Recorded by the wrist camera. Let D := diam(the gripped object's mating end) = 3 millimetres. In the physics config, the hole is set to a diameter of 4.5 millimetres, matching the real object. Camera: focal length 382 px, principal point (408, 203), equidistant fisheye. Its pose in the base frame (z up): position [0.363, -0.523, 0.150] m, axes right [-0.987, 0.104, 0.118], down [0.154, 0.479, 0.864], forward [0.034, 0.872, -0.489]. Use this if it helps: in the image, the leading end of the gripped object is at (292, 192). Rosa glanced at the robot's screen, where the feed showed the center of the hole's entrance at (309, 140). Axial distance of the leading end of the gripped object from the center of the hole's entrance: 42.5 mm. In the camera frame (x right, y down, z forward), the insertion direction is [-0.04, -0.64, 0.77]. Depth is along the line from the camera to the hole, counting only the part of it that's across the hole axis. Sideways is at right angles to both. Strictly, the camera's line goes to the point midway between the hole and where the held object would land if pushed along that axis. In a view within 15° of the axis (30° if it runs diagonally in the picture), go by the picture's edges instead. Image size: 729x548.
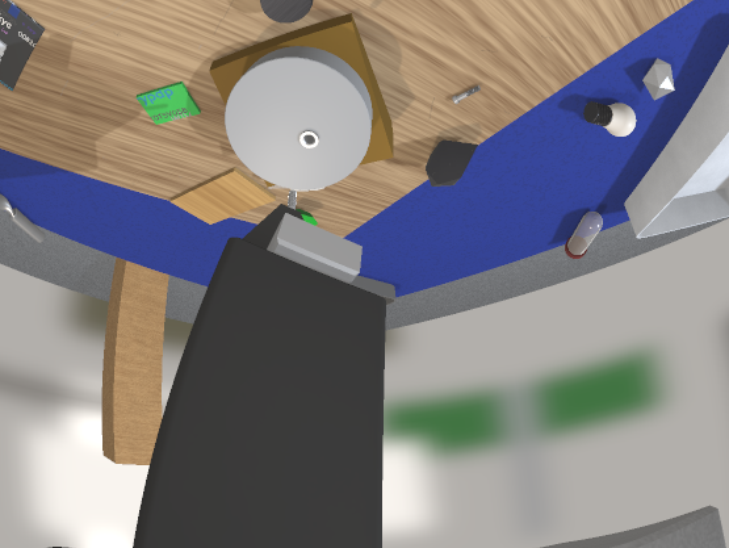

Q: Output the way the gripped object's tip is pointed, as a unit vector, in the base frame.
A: [0.06, 0.27, -0.96]
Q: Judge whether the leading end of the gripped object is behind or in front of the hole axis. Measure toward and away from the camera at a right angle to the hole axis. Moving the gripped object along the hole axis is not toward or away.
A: In front
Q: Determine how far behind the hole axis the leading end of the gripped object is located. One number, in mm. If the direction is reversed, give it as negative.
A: -3.6
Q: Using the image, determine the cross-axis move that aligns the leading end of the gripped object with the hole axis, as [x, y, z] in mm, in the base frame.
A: [2.3, 2.6, 0.9]
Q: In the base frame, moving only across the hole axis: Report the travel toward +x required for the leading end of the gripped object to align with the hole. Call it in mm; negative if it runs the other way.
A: +2.3
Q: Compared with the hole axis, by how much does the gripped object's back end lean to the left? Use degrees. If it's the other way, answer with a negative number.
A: -8
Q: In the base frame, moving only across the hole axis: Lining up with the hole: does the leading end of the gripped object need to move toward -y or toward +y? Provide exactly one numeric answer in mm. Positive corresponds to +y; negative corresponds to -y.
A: +2.6
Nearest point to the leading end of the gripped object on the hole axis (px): (289, 199)
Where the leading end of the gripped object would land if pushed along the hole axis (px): (312, 133)
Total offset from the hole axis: 3.6 mm
